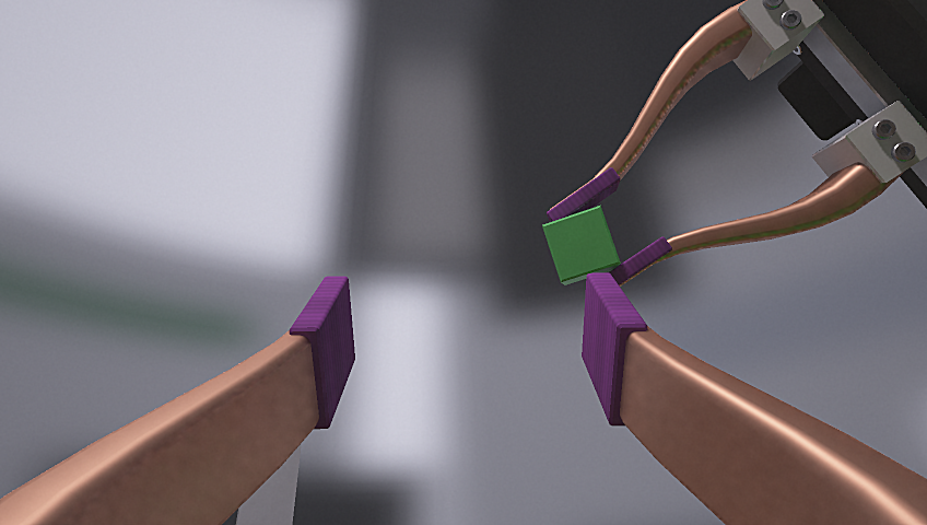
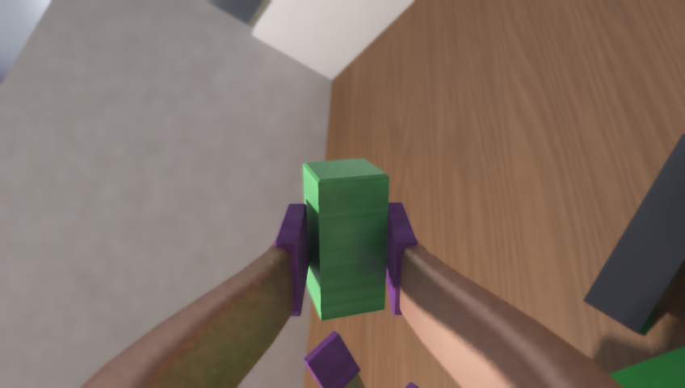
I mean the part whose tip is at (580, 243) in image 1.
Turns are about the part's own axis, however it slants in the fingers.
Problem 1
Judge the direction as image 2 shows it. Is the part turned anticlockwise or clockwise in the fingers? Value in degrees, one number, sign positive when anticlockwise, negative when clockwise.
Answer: 16
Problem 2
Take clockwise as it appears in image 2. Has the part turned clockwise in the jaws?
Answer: no
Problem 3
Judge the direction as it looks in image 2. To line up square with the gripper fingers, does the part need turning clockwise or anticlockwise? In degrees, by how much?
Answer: clockwise, 16°
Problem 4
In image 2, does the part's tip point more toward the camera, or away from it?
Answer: away
